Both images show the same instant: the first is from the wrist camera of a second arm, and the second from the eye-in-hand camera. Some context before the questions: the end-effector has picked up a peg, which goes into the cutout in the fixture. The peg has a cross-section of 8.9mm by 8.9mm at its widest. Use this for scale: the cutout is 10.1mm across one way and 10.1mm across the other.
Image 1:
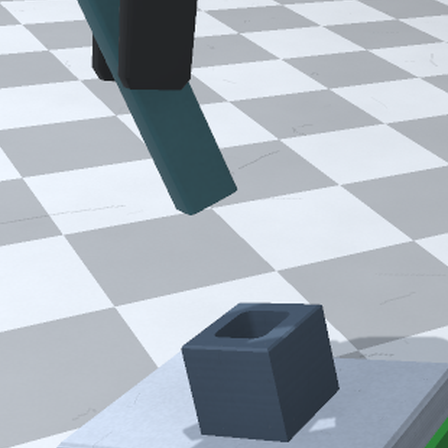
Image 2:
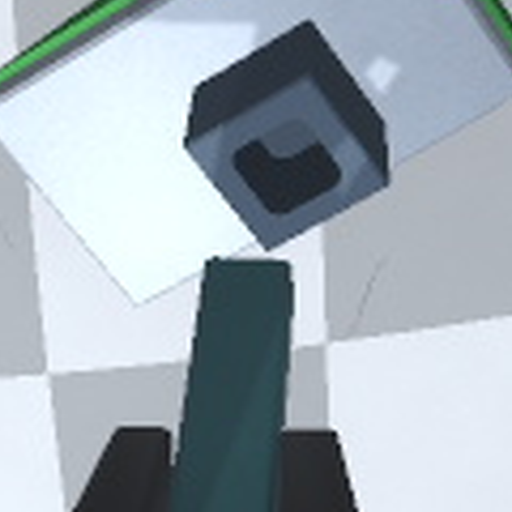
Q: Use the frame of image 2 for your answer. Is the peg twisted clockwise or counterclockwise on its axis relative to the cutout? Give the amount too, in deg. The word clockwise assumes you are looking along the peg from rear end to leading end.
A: 34° clockwise
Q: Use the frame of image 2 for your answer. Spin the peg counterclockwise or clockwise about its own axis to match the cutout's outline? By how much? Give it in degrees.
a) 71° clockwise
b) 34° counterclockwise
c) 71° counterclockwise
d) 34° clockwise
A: b
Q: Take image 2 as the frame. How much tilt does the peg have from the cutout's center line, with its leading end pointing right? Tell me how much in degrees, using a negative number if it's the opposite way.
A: 1
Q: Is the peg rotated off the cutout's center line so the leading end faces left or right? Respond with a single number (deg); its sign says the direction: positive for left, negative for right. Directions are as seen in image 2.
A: -1
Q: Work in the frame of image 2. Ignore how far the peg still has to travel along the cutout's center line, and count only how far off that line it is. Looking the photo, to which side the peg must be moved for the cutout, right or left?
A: Right
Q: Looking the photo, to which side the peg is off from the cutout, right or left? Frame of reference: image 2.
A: Left
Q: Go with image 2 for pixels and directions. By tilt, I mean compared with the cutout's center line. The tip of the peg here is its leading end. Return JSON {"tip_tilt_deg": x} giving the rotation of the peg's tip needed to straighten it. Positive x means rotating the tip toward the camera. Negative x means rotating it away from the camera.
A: {"tip_tilt_deg": -12}
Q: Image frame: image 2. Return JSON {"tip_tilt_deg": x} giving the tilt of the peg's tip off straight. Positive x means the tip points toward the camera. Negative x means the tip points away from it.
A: {"tip_tilt_deg": 12}
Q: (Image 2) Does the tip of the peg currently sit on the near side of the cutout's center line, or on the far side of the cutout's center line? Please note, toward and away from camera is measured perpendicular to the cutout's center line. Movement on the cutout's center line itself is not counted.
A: Far side
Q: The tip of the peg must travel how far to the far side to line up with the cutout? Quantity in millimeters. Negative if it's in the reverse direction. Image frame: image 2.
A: -2.1
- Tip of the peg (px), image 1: (206, 199)
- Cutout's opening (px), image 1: (252, 324)
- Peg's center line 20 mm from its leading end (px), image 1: (155, 88)
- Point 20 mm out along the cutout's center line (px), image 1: (227, 210)
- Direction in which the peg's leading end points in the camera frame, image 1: [0.35, 0.90, 0.27]
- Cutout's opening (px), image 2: (286, 168)
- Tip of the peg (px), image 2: (249, 289)
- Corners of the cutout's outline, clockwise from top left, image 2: (224, 156), (299, 113), (348, 179), (274, 220)
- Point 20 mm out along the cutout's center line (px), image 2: (282, 263)
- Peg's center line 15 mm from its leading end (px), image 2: (236, 401)
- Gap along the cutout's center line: 21.9 mm
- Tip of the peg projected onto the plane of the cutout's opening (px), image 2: (258, 182)
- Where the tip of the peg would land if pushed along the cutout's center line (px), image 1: (234, 322)
